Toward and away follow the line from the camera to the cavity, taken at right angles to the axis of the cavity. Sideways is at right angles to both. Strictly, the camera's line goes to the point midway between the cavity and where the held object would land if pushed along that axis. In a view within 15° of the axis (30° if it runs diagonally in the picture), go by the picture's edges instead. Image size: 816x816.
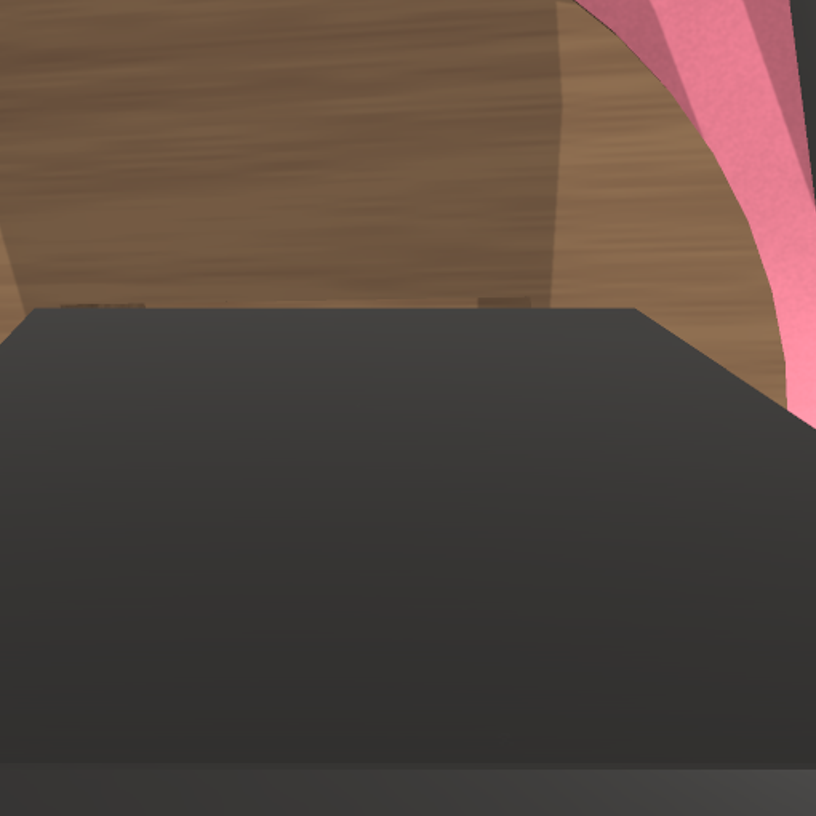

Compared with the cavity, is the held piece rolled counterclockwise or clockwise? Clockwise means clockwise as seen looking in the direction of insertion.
Clockwise
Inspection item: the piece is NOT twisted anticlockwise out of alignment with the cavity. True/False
True
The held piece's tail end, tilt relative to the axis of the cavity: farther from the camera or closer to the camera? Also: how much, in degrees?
8.4° closer
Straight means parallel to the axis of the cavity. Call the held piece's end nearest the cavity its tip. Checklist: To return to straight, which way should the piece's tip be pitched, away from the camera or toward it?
The tip should be pitched 8.4° toward the camera.
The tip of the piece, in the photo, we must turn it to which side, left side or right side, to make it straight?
right
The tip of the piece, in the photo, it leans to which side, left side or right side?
left
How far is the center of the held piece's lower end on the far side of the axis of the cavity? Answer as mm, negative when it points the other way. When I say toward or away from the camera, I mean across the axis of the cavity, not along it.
-12
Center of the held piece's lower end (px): (332, 526)
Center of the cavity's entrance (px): (296, 478)
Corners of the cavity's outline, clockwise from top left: (60, 304), (530, 297), (537, 656), (95, 634)
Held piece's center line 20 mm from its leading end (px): (343, 607)
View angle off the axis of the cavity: 23.6°
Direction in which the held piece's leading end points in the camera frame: [0.00, -0.22, 0.98]
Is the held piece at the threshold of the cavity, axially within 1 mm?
No
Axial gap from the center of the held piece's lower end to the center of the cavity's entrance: 34 mm
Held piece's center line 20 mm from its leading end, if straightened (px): (288, 612)
